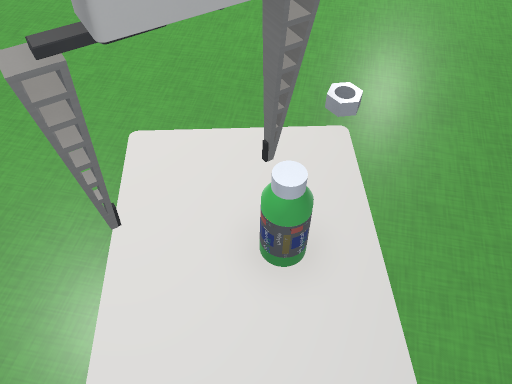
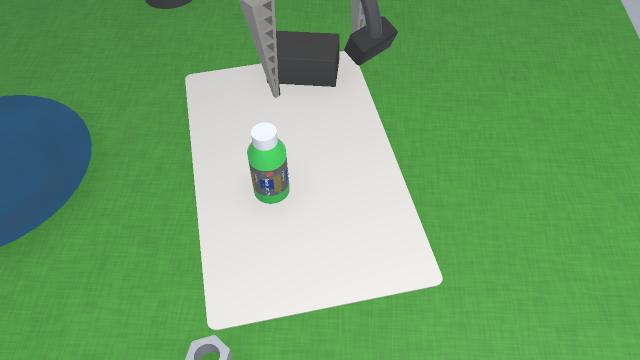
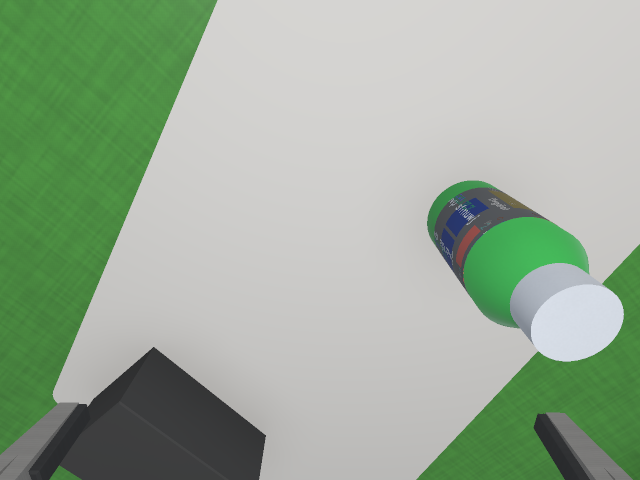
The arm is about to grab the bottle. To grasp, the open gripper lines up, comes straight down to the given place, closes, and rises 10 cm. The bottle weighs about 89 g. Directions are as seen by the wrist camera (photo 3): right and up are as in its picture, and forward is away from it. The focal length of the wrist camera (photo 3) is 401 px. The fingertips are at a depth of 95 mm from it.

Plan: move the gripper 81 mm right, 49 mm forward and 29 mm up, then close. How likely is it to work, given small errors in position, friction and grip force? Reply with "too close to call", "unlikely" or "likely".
too close to call

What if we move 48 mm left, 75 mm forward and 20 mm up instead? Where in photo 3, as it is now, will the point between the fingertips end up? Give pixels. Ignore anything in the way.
(201, 290)

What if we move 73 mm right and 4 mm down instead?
(622, 430)

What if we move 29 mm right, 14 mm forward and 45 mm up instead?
(420, 227)

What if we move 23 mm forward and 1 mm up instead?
(315, 378)
